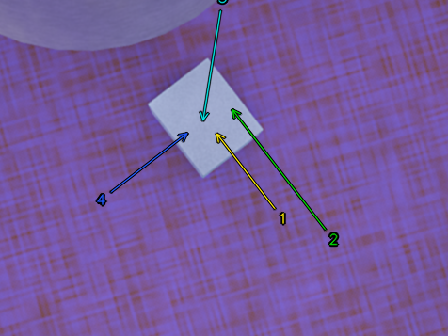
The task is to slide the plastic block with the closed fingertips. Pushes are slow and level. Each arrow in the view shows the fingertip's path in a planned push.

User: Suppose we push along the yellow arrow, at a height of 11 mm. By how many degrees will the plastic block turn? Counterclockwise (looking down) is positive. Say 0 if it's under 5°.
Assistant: 0
